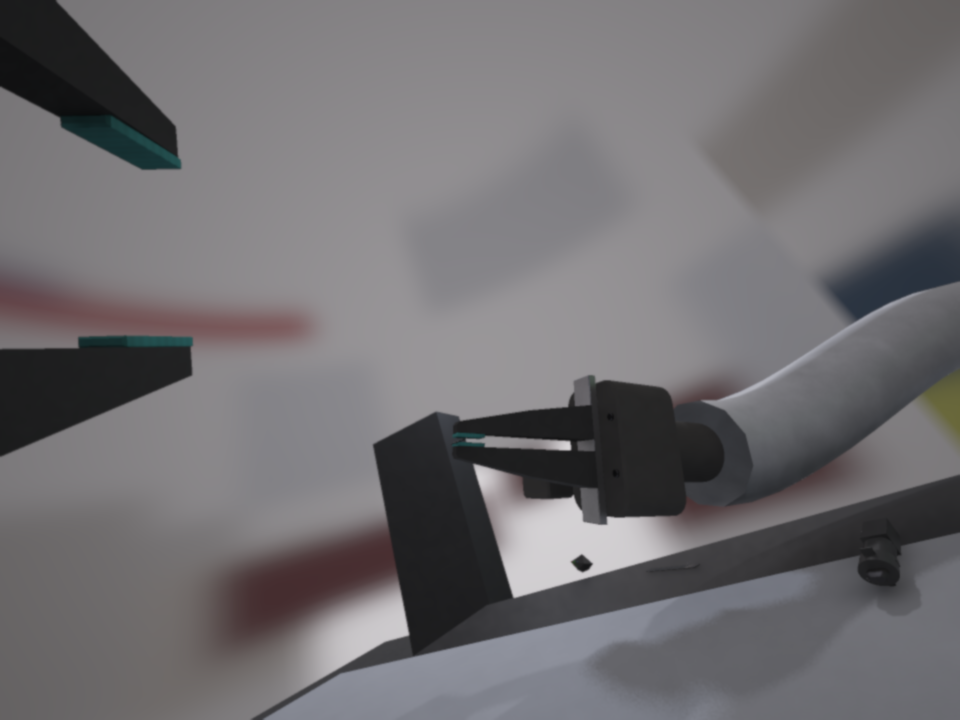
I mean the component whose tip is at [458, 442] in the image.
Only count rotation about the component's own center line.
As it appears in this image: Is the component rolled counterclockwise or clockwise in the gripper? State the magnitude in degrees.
Counterclockwise, 19°
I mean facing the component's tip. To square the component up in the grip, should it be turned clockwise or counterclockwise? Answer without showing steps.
Clockwise
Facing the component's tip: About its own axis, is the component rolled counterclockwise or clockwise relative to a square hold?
Counterclockwise
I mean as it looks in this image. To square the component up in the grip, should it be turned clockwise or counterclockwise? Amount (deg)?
Clockwise, 19°
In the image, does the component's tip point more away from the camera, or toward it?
Toward
